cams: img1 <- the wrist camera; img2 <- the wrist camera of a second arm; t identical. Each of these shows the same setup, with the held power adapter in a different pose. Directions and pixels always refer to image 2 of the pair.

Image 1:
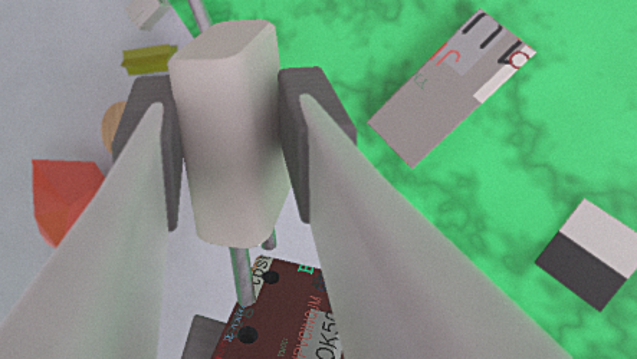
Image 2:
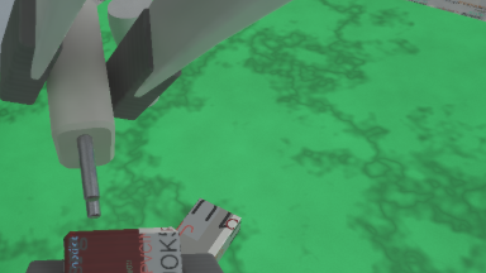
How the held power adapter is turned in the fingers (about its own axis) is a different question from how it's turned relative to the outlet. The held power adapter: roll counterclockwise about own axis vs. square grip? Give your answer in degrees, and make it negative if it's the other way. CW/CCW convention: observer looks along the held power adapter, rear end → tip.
-22

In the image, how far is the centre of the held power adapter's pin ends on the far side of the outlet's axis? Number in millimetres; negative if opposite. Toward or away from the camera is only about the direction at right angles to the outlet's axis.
0.0

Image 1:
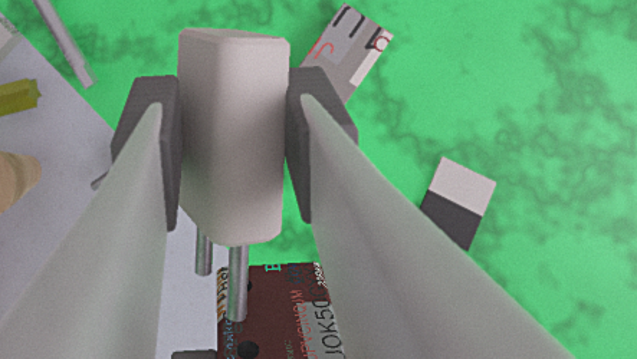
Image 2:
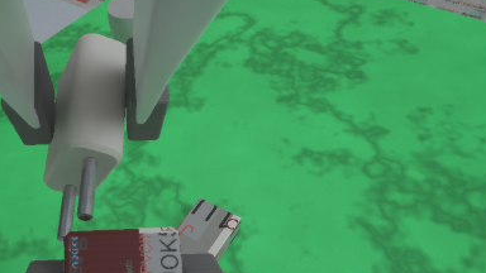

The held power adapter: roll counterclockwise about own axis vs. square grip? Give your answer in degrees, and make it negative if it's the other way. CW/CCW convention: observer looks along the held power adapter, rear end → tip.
23

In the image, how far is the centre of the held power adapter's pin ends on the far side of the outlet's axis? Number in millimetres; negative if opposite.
2.4
